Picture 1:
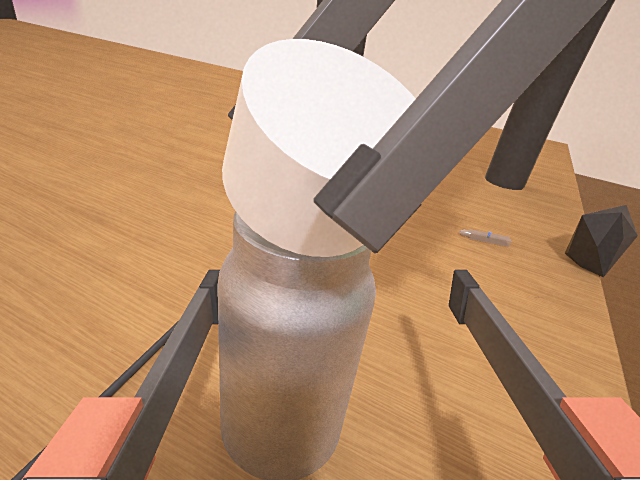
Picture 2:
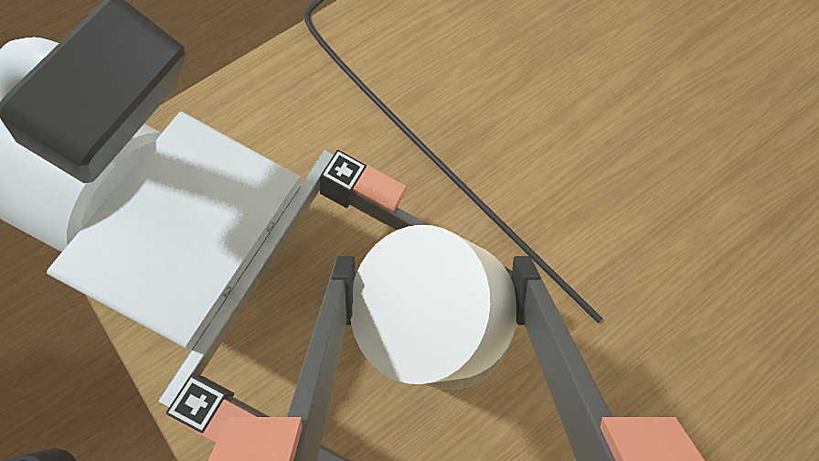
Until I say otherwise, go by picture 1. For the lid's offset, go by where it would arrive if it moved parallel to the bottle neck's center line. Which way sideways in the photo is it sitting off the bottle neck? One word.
left
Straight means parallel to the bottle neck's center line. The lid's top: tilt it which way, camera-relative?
Away from the camera.
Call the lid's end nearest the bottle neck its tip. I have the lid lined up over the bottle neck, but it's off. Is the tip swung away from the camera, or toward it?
Away from the camera.
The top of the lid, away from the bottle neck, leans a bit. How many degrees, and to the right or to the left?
14.4° to the right
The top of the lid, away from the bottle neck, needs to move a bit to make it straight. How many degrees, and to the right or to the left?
14.4° to the left
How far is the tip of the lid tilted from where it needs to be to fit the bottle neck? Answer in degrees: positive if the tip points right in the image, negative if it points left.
-14.4°
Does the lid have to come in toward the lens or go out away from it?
out
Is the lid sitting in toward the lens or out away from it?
in
